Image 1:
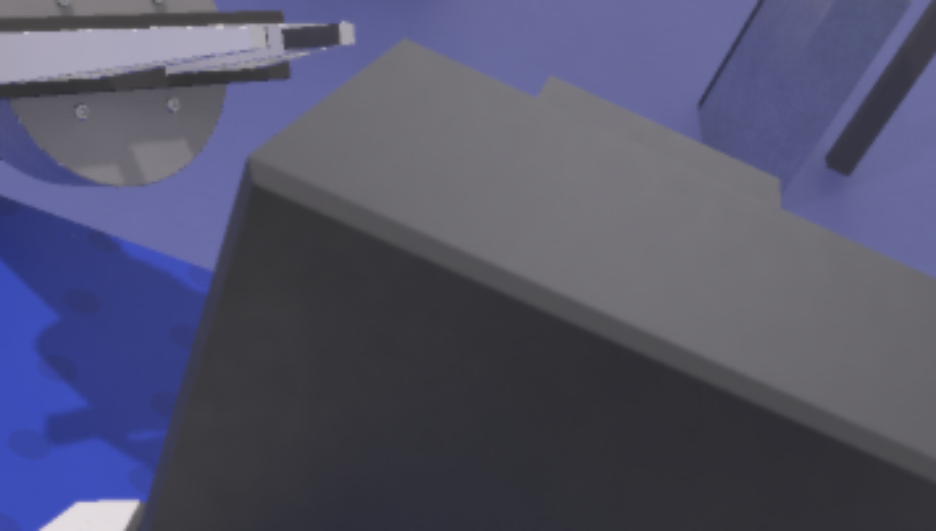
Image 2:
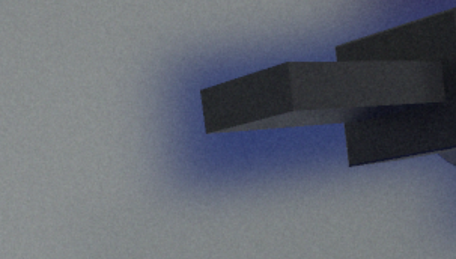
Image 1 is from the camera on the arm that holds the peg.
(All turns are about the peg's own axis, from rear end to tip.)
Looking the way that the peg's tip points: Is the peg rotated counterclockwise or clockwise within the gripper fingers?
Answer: Clockwise
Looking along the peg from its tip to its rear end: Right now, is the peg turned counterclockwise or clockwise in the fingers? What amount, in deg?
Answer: Counterclockwise, 22 degrees
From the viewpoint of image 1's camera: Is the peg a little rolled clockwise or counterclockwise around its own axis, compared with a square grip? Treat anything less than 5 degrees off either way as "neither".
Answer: Clockwise
